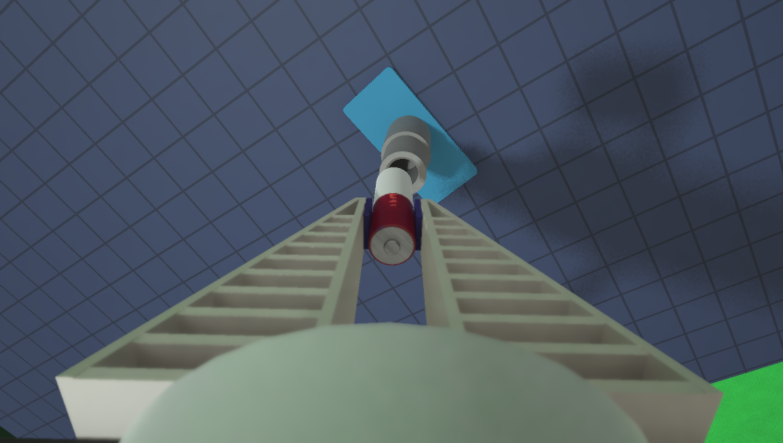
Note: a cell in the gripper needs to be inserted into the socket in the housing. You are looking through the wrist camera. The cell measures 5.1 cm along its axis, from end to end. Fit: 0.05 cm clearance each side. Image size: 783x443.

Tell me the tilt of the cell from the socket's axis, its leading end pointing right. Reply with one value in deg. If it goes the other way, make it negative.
-4

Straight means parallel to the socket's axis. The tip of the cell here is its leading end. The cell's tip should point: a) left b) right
b

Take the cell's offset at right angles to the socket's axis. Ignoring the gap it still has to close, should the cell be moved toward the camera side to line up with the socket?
No

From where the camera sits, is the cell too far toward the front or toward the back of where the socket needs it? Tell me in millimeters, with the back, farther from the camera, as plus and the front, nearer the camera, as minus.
-11.5 mm

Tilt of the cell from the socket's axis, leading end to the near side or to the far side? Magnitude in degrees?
1 degree to the far side

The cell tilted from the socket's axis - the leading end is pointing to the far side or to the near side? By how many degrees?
1 degree to the far side

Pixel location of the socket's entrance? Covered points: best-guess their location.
(402, 174)

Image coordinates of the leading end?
(393, 183)

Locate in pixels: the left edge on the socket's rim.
(387, 171)

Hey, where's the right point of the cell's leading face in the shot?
(411, 186)

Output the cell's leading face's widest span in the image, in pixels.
35

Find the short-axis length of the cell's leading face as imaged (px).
33

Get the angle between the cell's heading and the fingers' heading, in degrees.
4

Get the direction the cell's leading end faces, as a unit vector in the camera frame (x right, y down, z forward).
[0.02, -0.45, 0.89]

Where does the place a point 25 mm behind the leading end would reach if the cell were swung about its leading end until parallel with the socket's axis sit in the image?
(388, 210)

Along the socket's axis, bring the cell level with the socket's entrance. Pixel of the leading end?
(400, 151)

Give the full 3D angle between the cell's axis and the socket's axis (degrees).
4
